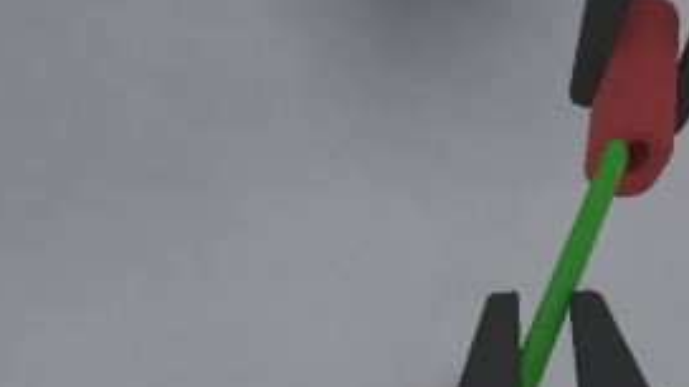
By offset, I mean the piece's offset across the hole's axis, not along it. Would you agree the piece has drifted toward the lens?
Yes
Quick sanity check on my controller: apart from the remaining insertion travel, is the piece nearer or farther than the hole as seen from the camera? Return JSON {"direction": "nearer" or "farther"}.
{"direction": "nearer"}
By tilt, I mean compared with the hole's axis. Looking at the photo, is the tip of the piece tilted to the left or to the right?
To the right.
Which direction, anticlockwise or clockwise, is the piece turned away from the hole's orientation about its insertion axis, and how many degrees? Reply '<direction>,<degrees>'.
anticlockwise,18
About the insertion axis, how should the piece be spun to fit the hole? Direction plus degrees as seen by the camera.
CW 18°
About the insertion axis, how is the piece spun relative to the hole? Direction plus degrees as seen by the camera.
CCW 18°
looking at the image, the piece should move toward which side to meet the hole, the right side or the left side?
the right side
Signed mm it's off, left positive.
3.3 mm
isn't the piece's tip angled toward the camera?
no
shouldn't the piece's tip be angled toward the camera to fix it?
yes
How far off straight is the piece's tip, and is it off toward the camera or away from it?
3°, away from the camera
